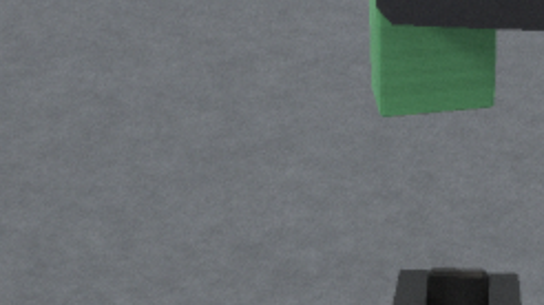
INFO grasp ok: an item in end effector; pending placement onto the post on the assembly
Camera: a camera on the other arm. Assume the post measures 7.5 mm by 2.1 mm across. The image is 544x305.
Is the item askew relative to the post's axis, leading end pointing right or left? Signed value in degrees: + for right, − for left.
1.0
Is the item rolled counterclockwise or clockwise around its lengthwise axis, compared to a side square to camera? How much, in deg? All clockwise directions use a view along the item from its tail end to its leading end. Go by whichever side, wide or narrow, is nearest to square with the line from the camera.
10.2° counterclockwise
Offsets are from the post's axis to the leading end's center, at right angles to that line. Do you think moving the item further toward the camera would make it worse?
Yes
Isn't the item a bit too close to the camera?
Yes
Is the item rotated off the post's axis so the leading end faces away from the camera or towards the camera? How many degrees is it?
16.5° away
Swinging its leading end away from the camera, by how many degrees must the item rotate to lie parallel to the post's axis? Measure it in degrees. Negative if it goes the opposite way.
-16.5
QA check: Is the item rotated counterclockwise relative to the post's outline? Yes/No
Yes
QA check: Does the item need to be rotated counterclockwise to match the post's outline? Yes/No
No
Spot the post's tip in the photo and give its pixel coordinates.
[458, 269]
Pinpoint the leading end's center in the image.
[432, 97]
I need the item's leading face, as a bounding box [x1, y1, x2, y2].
[371, 76, 495, 119]
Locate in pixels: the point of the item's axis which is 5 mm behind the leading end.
[432, 58]
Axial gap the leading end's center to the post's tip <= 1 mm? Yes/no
no
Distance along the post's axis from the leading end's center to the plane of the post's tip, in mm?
21 mm
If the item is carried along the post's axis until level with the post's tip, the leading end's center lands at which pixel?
[427, 272]
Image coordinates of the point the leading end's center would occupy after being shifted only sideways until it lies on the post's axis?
[464, 95]
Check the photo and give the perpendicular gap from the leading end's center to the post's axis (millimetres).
4
